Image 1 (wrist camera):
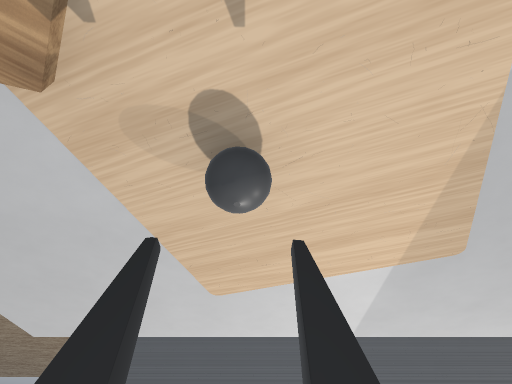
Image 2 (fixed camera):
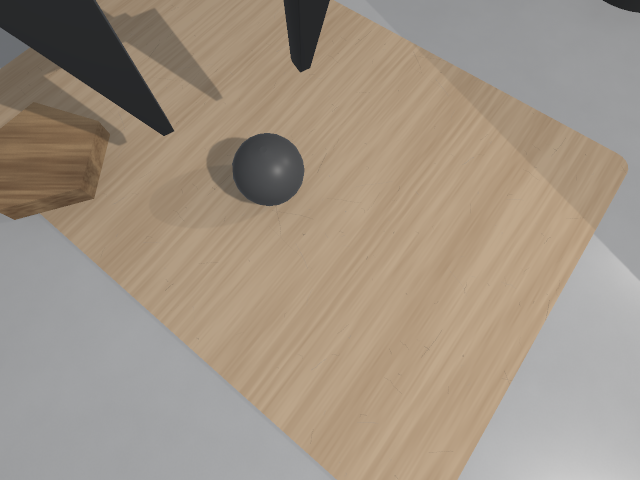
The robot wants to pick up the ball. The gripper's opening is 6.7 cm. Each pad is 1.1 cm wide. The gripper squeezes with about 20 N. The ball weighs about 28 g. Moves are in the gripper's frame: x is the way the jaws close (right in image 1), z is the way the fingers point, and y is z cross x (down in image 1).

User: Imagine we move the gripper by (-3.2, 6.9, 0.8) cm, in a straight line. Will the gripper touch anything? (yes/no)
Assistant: no

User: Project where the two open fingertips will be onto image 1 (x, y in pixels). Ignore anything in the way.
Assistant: (136, 291) and (233, 292)

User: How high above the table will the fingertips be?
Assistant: 7.3 cm
